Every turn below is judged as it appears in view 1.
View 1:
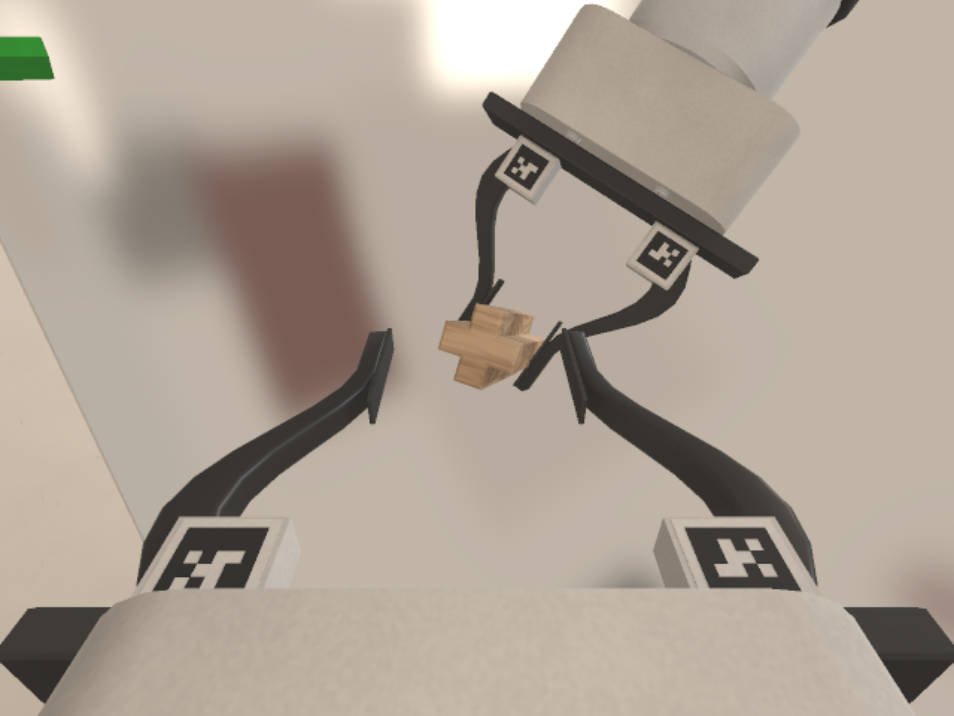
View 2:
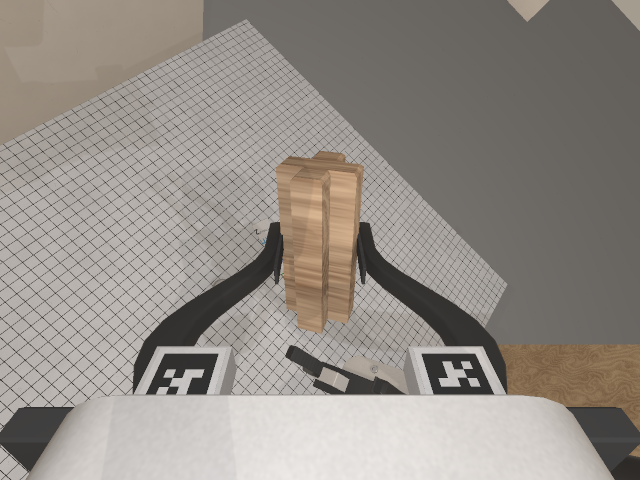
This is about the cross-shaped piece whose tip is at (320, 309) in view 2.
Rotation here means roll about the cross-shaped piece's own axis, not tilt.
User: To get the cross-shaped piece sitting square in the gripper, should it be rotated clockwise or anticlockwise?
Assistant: Clockwise
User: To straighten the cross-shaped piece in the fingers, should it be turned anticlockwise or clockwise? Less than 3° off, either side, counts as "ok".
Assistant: Clockwise
